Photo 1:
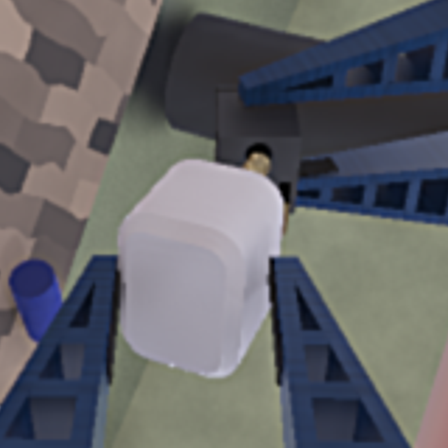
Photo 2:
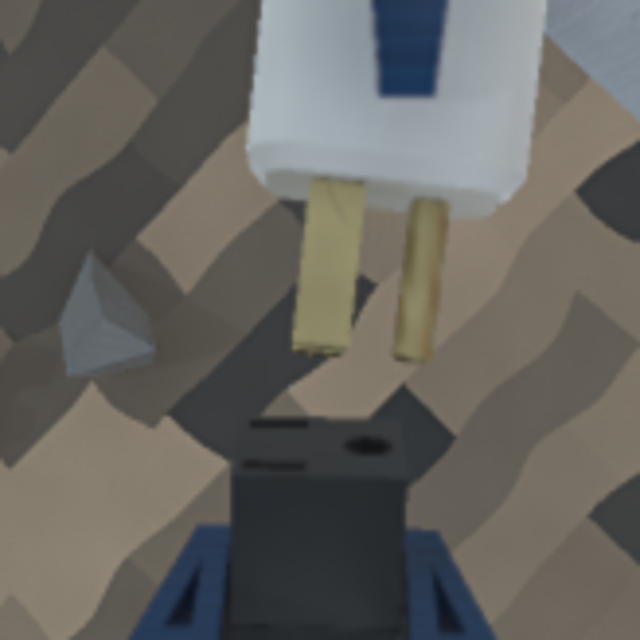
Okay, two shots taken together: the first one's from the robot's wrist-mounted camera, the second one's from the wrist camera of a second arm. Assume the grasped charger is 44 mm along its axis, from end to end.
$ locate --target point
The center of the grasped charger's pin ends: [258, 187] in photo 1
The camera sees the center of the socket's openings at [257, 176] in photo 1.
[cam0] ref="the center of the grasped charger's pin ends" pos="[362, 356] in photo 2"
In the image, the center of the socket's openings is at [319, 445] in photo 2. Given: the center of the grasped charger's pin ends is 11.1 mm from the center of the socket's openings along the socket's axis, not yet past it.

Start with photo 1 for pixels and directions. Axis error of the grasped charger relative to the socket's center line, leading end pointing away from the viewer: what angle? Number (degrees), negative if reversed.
8

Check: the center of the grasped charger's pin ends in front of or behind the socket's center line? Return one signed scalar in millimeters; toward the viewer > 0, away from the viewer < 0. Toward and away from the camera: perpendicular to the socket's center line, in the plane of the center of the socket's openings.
4.8

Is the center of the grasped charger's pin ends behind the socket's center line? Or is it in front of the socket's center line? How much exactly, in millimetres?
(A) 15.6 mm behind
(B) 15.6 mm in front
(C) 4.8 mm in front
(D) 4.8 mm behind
C

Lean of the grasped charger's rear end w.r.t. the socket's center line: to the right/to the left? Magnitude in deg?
Left, 21 deg

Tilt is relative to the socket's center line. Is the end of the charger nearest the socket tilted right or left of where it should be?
right
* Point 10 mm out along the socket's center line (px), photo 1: [259, 203]
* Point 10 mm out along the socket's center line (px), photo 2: [321, 366]
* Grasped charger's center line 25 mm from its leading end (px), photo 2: [386, 142]
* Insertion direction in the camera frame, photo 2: [-0.01, 0.91, 0.41]
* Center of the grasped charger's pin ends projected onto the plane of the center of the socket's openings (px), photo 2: [358, 443]
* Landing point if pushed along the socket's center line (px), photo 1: [255, 158]

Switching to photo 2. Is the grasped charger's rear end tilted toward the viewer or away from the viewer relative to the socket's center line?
Away

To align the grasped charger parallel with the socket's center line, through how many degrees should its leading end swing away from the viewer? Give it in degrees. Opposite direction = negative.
22
